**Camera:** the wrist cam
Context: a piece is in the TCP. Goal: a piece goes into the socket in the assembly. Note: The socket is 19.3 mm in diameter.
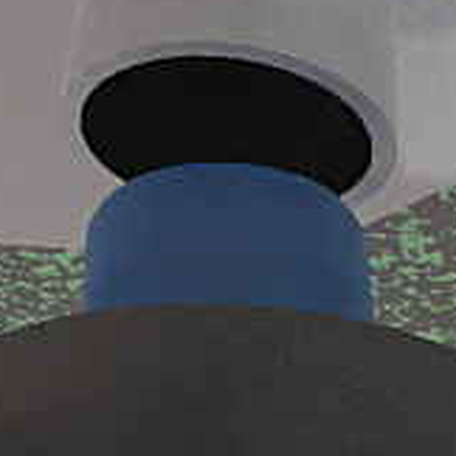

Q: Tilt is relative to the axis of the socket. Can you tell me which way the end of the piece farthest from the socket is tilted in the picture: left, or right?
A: Right
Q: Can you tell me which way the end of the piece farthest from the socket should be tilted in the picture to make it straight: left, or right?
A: Left
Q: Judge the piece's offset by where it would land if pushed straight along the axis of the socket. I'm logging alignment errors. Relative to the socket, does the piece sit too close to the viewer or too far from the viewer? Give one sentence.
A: It sits too far from the viewer.
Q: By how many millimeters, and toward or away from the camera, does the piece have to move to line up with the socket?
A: 4 mm toward the camera.
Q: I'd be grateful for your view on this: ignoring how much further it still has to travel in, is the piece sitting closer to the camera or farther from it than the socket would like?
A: farther
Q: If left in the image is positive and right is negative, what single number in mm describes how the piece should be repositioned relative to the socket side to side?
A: +1 mm
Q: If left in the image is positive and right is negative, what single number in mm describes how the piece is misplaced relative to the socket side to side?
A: -1 mm
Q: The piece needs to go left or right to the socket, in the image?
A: Left
